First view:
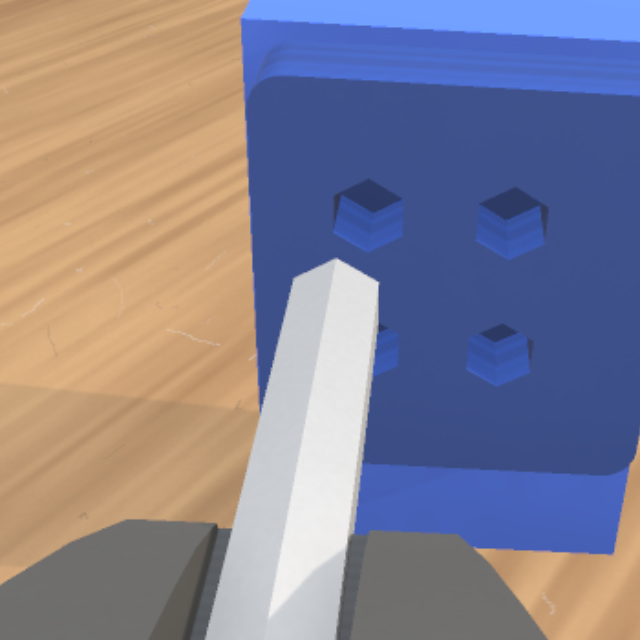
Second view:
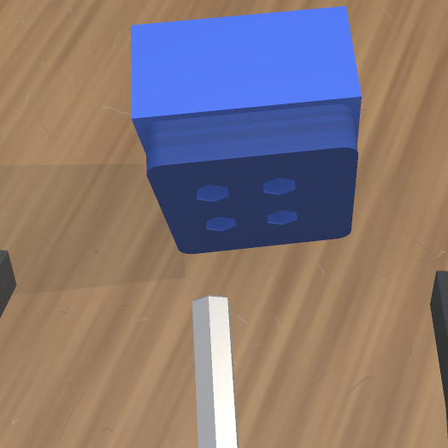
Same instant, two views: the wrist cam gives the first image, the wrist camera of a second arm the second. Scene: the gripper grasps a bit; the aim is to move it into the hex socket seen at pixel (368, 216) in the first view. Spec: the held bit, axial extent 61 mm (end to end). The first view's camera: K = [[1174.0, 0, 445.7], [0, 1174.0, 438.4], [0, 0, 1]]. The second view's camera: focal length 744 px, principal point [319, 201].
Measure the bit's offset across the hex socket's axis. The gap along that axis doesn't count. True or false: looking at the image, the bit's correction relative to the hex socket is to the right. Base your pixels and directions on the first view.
True
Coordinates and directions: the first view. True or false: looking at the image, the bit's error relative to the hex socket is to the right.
False
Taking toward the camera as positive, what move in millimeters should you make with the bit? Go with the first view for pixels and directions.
-5.7 mm
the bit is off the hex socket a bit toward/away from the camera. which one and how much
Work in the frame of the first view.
toward, 5.7 mm
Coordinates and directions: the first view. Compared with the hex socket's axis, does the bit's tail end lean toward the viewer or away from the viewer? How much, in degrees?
0°
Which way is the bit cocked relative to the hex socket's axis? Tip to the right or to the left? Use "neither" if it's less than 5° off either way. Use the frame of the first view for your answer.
neither
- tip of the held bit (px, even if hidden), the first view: [337, 298]
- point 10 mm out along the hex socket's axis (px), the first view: [362, 255]
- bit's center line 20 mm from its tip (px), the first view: [315, 420]
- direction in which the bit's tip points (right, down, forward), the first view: [0.01, -0.59, 0.81]
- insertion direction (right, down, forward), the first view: [0.01, -0.59, 0.81]
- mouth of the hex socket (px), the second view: [211, 193]
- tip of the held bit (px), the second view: [211, 300]
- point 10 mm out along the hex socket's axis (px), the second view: [213, 229]
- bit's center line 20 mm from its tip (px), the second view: [215, 388]
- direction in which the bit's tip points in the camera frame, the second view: [-0.12, -0.89, 0.45]
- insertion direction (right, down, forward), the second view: [-0.12, -0.89, 0.45]
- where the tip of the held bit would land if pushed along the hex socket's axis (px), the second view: [204, 182]
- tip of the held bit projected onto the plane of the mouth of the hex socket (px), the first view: [360, 168]
